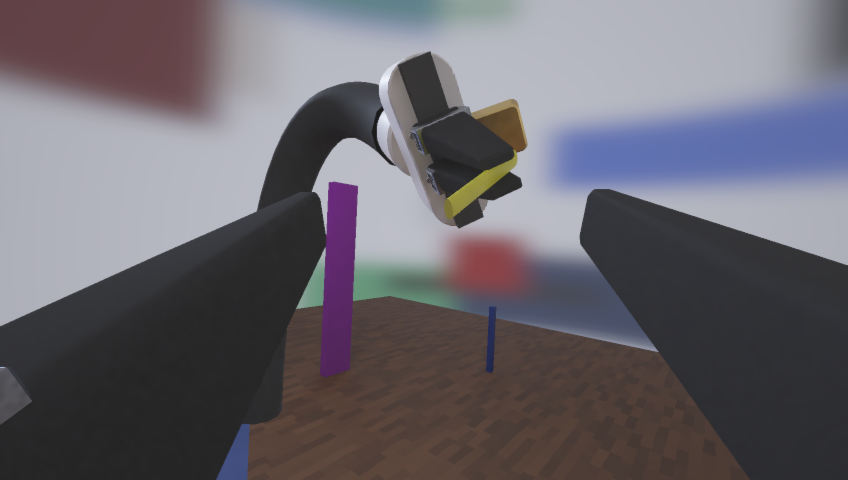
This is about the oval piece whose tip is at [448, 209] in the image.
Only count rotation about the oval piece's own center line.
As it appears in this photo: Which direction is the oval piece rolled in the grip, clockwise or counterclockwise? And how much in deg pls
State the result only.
Clockwise, 15 degrees
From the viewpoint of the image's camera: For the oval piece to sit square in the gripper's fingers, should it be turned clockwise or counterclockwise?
Counterclockwise
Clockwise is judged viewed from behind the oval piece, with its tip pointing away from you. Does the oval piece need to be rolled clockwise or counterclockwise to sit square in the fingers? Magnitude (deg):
Clockwise, 15 degrees
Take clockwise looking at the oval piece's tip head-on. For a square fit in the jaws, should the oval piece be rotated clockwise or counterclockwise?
Counterclockwise
